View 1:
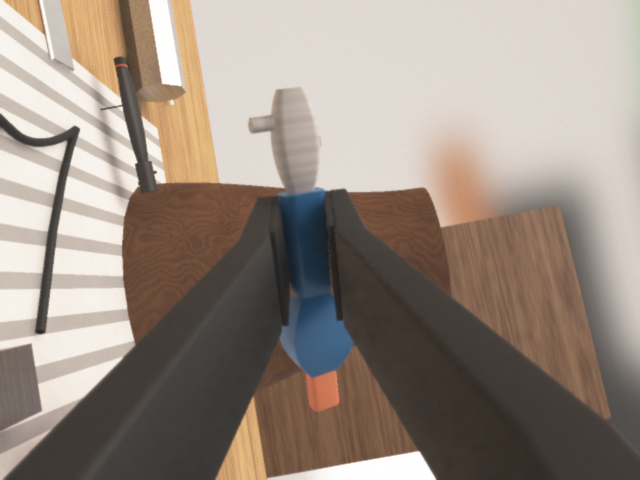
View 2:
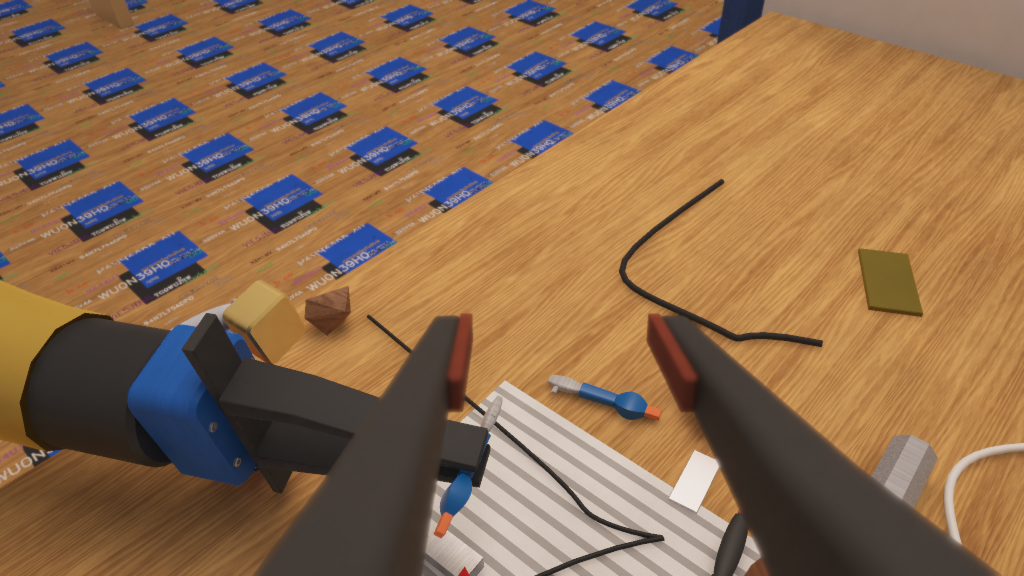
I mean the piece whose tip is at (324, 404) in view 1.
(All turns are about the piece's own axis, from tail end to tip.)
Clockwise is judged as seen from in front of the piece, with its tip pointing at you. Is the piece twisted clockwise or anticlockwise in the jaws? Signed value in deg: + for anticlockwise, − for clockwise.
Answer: -25
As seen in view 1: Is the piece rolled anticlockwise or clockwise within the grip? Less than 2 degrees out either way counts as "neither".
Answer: anticlockwise
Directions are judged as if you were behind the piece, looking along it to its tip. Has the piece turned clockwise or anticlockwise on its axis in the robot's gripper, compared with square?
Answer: anticlockwise
